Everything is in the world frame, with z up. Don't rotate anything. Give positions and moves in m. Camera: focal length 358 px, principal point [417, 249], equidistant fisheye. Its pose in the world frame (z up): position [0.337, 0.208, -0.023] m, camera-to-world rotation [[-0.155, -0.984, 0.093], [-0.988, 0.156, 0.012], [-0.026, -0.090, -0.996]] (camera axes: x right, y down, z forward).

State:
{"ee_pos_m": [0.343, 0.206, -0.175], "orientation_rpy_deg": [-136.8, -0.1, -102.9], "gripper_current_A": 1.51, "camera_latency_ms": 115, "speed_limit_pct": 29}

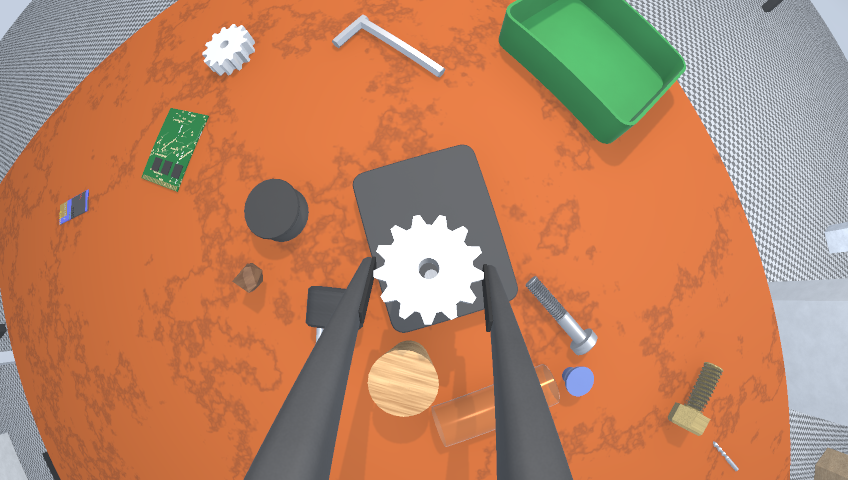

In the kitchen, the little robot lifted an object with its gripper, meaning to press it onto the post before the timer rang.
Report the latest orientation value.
[-136.8, -0.1, -102.9]
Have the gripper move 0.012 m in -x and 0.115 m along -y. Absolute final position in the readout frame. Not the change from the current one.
[0.331, 0.091, -0.175]
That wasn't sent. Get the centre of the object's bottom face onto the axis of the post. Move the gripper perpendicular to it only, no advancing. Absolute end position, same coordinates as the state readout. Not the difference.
[0.341, 0.205, -0.175]
